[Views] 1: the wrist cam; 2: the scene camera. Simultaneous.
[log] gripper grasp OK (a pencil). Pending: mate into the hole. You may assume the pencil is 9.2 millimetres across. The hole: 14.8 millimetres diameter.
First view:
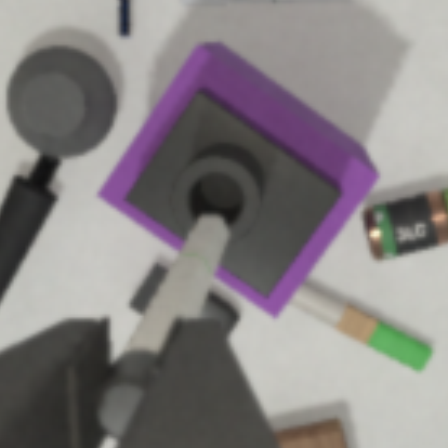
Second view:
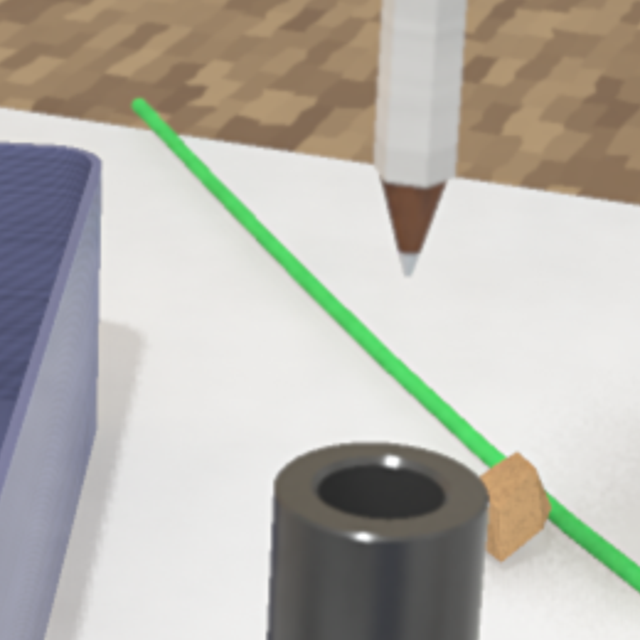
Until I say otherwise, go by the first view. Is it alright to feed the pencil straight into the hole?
Yes. It's lined up and straight, so slide it straight in.
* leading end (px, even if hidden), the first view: (214, 223)
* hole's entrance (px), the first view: (215, 201)
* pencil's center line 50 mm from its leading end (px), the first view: (196, 263)
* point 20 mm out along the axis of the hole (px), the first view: (209, 212)
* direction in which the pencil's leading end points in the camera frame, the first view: [0.00, -0.26, 0.97]
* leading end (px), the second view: (407, 275)
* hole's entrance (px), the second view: (381, 487)
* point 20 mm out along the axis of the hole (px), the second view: (391, 326)
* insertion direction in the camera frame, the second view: [-0.05, 0.94, 0.33]
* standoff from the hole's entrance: 27.0 mm
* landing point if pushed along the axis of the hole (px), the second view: (394, 495)
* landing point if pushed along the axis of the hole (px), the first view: (222, 207)
